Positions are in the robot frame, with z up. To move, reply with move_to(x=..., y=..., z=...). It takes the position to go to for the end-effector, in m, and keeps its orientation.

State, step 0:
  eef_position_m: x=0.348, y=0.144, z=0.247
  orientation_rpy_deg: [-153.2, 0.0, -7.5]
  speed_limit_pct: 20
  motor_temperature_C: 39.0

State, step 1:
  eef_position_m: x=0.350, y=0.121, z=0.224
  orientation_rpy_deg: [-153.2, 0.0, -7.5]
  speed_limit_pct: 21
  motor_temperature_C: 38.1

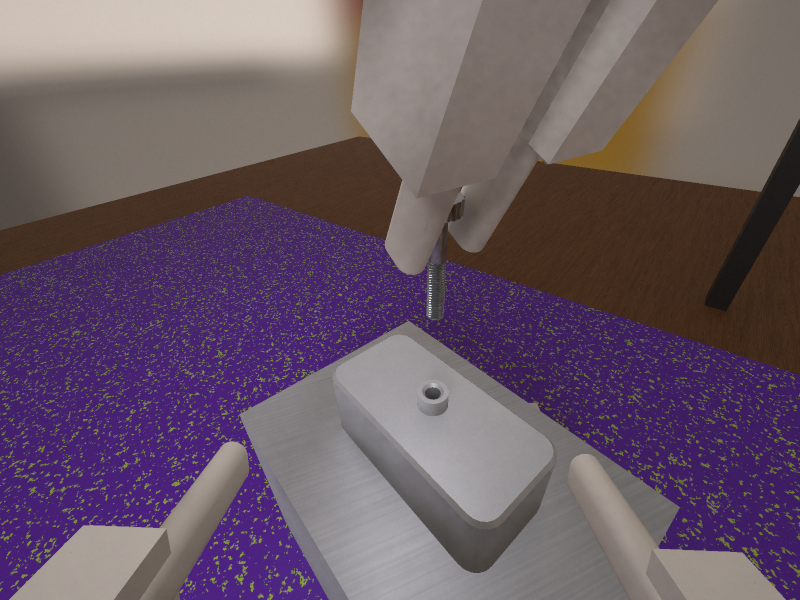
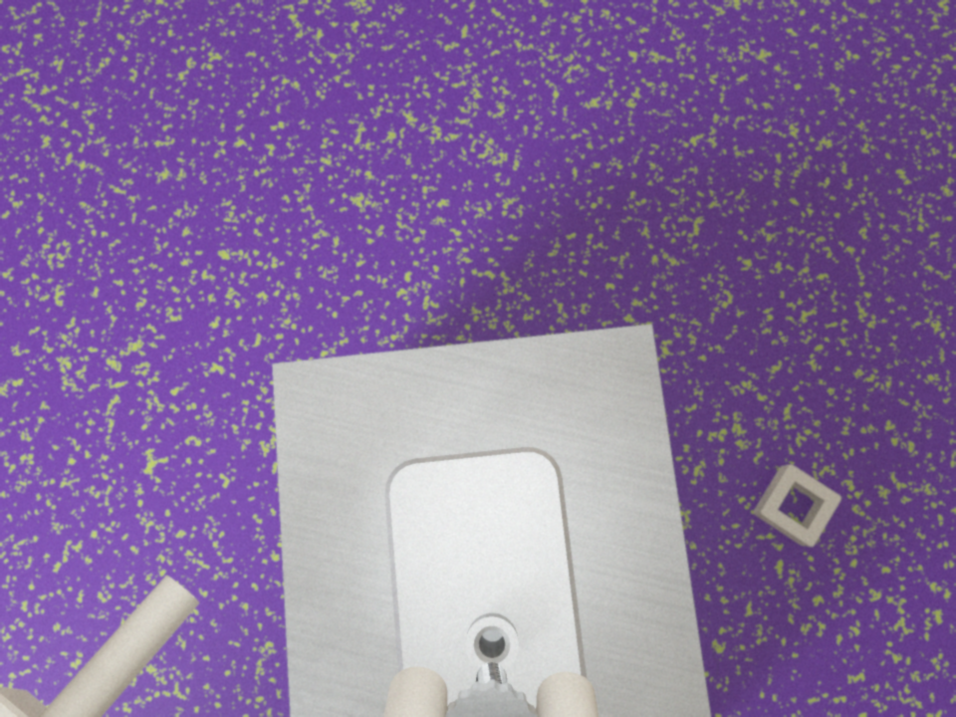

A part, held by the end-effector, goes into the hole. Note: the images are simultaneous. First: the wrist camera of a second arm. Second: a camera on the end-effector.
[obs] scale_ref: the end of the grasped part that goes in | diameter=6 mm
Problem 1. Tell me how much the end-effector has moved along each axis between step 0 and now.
x=0.002, y=-0.023, z=-0.023

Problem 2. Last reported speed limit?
21%
